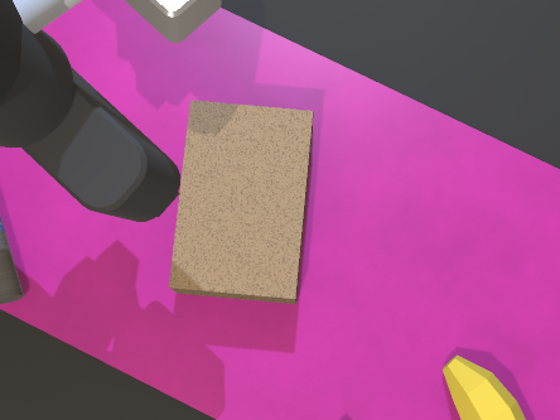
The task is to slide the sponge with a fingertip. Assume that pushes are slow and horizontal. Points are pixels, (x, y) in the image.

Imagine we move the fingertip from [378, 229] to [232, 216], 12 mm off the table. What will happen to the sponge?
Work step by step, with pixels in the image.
In the image, it goes mostly left.
The center of mass is at [244, 203].
The push's line passes below the center of mass.
Pushing left, below the center of mass, turns it clockwise.
Answer: It slides, and turns clockwise by about 15° (seen from above).
